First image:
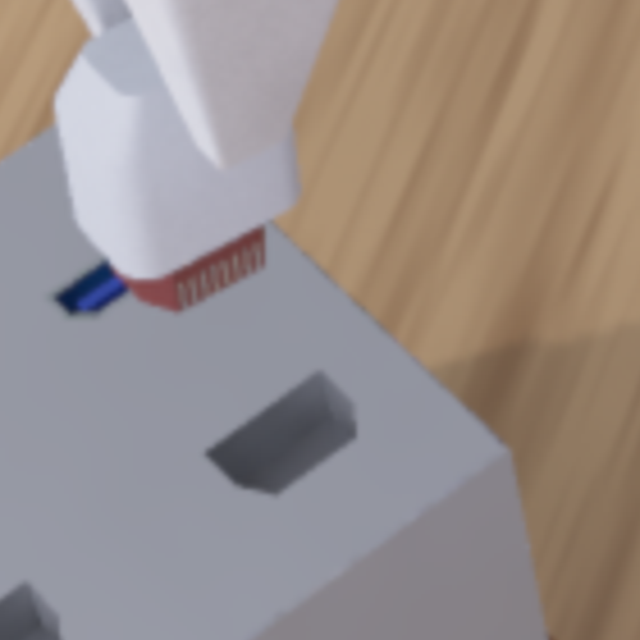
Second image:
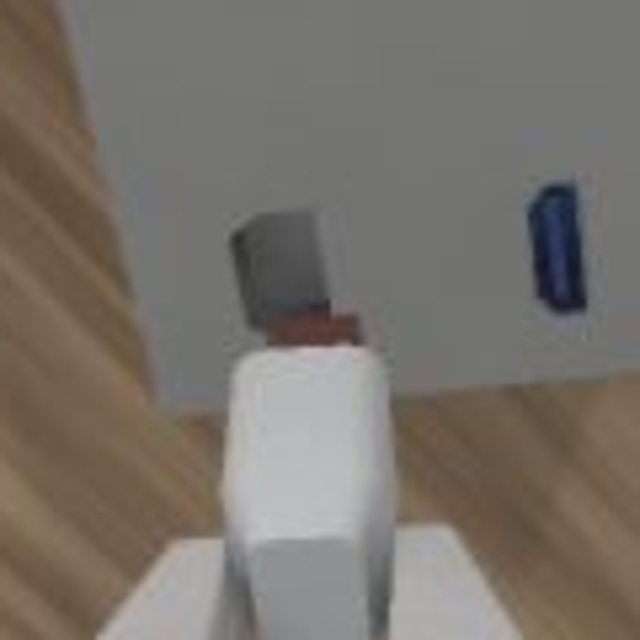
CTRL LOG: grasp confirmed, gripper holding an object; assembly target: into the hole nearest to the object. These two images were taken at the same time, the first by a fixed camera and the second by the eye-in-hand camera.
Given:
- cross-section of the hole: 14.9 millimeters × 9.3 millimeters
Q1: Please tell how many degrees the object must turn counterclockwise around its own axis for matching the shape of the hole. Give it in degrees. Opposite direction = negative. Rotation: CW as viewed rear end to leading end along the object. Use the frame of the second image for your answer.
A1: 3.9
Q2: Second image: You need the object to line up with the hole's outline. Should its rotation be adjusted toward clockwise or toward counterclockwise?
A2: It should be adjusted toward counterclockwise.
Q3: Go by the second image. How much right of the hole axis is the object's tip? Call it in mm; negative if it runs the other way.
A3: 5.7
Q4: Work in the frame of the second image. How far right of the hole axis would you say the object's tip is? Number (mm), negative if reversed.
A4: 5.7
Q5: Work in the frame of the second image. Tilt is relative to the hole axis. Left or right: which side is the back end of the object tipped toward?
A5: Right
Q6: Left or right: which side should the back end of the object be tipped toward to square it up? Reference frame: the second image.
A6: Left
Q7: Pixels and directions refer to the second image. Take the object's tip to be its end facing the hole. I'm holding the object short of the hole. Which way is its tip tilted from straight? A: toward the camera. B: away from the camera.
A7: A
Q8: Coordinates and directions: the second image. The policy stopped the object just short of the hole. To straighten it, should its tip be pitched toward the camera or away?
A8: Its tip should be pitched away from the camera.
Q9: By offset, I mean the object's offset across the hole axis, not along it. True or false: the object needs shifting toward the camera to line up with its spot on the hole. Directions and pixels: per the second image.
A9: False
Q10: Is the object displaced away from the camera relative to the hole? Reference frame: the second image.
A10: No
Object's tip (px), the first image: [199, 265]
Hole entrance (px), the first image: [289, 438]
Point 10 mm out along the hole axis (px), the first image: [273, 381]
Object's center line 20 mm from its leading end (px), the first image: [175, 119]
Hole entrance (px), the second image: [281, 278]
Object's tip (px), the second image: [320, 379]
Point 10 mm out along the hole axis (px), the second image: [270, 325]
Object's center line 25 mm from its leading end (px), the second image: [312, 560]
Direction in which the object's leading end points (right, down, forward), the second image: [-0.01, -0.68, 0.73]
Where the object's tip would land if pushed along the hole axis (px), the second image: [340, 260]
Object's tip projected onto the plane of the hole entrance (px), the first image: [239, 407]
